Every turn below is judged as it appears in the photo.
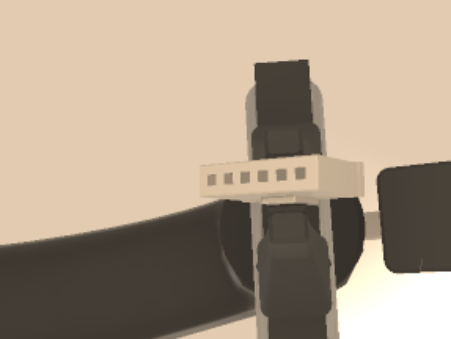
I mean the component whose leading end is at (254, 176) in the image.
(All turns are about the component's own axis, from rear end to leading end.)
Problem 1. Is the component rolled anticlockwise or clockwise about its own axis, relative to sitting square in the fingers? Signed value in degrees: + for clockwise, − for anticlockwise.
3
